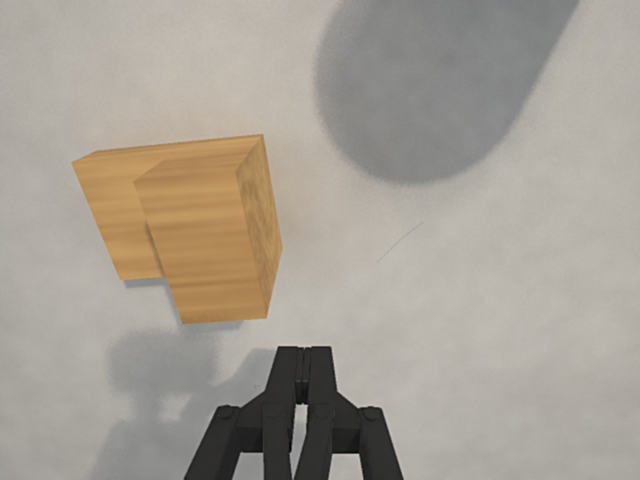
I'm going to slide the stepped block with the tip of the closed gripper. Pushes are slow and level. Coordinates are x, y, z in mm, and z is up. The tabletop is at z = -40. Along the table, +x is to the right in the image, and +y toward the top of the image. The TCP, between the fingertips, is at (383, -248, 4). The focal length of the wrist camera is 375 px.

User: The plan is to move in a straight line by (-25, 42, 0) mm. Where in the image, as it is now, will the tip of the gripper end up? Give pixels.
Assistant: (231, 267)

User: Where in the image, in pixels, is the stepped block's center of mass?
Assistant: (201, 219)

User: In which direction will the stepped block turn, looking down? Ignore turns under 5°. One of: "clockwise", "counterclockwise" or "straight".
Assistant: counterclockwise

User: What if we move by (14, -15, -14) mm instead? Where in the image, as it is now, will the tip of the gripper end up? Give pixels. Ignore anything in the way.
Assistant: (338, 360)

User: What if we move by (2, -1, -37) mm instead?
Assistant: (313, 302)

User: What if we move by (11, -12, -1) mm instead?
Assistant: (333, 379)

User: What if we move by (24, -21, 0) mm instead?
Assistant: (362, 395)
